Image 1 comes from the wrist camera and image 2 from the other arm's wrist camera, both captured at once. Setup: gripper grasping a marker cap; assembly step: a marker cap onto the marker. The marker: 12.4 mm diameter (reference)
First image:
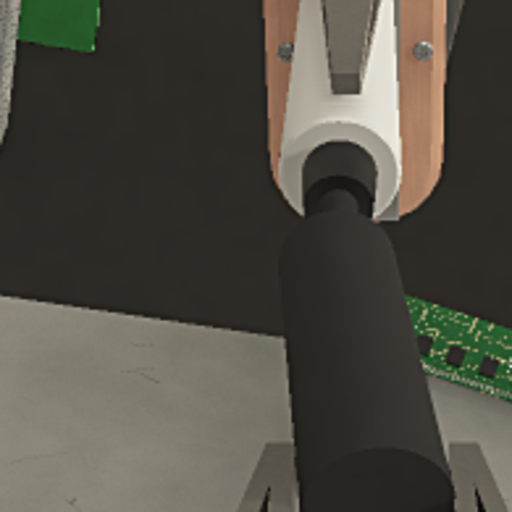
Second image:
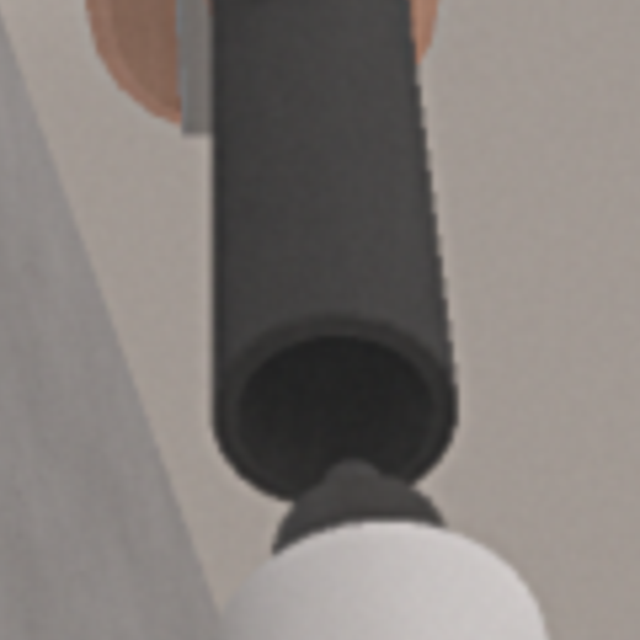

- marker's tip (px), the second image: [351, 484]
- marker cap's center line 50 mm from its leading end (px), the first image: [371, 469]
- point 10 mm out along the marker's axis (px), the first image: [335, 264]
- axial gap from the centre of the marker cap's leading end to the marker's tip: 8.5 mm
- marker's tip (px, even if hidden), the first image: [337, 230]
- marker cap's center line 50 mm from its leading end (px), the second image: [312, 51]
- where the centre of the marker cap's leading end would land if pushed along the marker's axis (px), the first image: [337, 233]
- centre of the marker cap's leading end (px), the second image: [335, 416]
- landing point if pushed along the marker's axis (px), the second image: [344, 484]
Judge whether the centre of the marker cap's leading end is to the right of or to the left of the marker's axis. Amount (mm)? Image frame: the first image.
0.0 mm
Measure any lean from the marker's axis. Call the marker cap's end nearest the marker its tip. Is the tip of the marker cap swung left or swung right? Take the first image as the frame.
It's swung left.
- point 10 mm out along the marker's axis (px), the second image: [340, 404]
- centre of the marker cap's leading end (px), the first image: [336, 261]
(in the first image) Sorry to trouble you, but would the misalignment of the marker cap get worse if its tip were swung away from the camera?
Yes
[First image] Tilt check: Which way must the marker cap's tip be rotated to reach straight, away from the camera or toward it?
The tip must be rotated 2° toward the camera.
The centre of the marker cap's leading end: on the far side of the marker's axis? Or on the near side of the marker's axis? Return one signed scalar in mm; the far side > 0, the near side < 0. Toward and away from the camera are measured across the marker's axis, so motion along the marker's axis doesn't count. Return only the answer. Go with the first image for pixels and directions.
0.5
